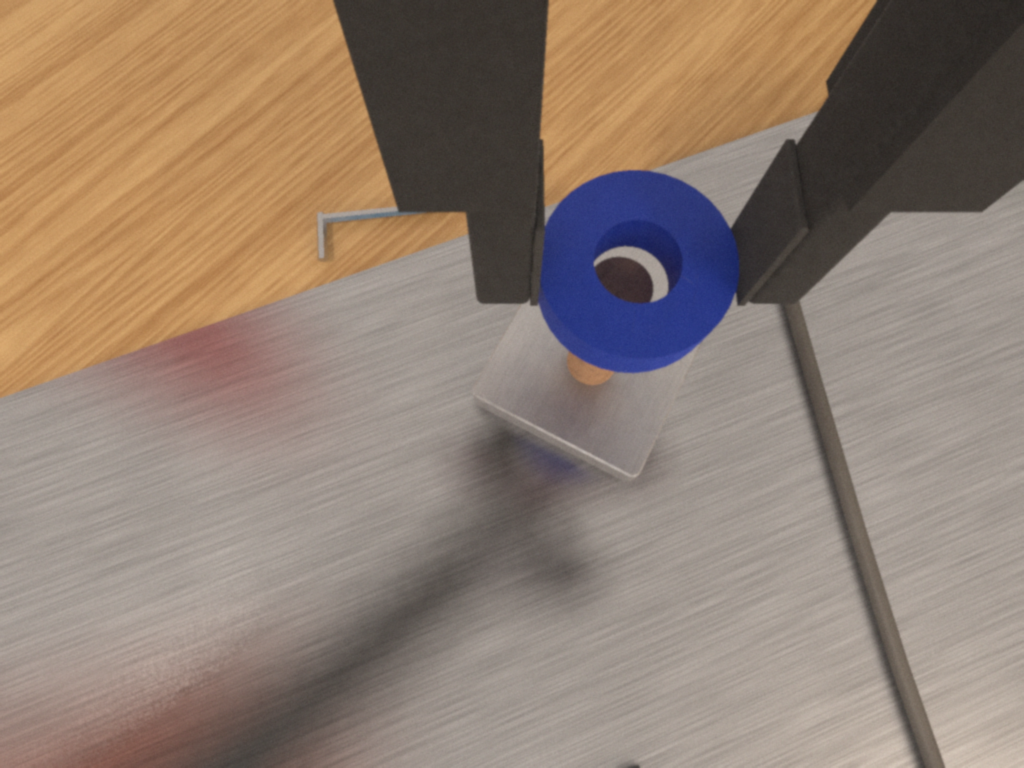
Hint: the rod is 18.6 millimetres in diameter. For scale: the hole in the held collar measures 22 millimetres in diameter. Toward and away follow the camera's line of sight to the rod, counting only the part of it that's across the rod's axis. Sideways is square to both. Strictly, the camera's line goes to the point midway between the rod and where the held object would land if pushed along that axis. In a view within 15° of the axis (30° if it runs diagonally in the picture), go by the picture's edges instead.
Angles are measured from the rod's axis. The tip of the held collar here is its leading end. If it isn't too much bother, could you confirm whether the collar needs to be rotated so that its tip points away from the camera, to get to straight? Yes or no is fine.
No

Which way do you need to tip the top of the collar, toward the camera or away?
away

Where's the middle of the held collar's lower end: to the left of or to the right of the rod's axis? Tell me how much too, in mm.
1.6 mm right

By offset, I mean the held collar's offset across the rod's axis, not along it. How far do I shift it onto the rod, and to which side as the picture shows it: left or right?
1.6 mm to the left
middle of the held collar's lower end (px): [627, 284]
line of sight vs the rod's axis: 26°
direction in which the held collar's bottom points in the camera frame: [0.01, 0.21, 0.98]
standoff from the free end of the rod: 4.2 mm
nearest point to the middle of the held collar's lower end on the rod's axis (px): [622, 280]
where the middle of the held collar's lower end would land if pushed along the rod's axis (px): [624, 290]
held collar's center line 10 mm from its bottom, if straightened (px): [634, 267]
